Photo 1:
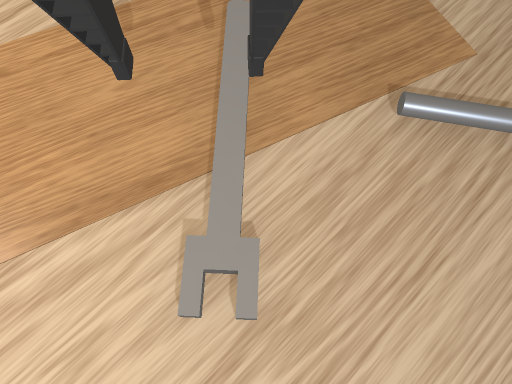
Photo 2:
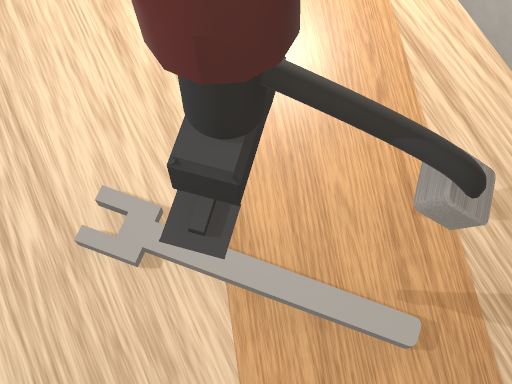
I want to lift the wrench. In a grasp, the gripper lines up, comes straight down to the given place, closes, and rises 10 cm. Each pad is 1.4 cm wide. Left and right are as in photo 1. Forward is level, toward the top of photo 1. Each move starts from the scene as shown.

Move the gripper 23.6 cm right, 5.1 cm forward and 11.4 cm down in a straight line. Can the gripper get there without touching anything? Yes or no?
No

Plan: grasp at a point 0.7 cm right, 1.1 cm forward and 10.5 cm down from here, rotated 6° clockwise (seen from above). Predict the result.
It's held firmly, and lifts cleanly.

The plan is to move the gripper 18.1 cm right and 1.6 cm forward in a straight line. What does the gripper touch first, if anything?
Nothing
